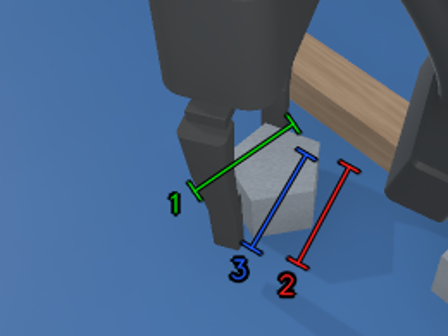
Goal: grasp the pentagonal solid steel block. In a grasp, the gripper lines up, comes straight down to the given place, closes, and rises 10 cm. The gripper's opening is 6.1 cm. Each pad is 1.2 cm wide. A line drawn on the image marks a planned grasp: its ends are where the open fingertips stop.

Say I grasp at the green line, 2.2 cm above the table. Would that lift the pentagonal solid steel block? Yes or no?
Yes
